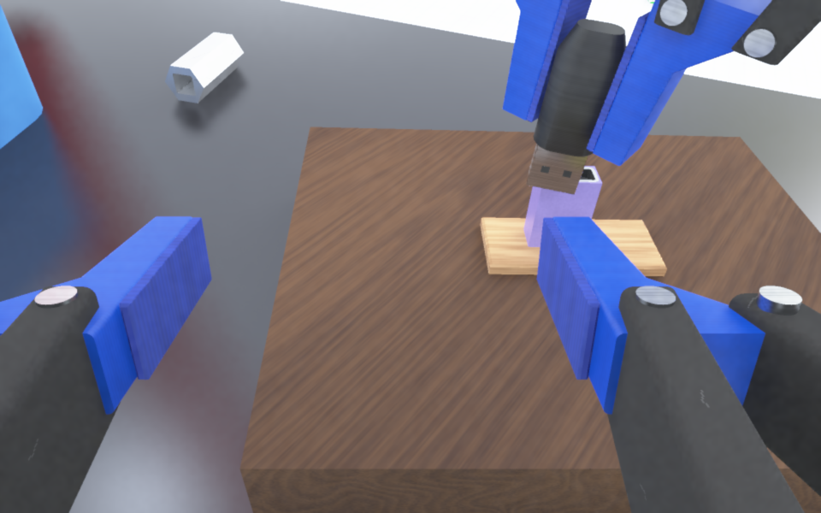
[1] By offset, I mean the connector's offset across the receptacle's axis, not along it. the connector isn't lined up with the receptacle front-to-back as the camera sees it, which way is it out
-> forward, toward the camera
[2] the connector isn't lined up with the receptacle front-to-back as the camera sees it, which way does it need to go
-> back, away from the camera
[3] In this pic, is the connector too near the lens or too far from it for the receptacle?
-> Too near
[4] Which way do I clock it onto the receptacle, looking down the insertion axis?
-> Counterclockwise
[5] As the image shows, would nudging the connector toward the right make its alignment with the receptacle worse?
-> No
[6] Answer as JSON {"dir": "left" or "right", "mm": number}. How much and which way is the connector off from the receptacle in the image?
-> {"dir": "left", "mm": 3.8}
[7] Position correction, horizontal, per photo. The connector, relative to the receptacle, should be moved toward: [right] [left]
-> Right
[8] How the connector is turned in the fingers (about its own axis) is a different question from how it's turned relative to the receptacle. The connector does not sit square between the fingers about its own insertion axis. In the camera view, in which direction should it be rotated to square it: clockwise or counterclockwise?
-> Clockwise
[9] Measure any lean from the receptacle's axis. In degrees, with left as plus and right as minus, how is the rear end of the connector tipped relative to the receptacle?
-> -4°
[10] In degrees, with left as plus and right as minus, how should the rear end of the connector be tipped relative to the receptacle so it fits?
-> +4°
